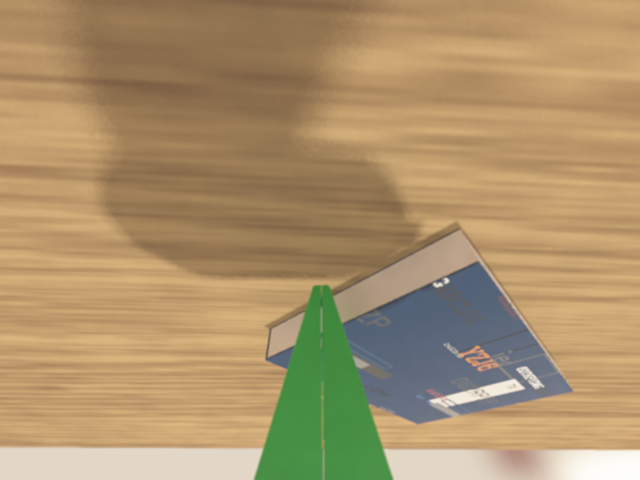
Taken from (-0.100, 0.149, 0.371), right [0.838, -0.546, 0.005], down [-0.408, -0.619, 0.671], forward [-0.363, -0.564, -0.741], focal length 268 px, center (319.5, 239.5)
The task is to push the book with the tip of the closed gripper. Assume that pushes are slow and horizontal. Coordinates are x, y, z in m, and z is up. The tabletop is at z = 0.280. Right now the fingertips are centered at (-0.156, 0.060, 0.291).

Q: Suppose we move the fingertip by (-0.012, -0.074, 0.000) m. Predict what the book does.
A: It slides, and turns counterclockwise by about 15° (seen from above).
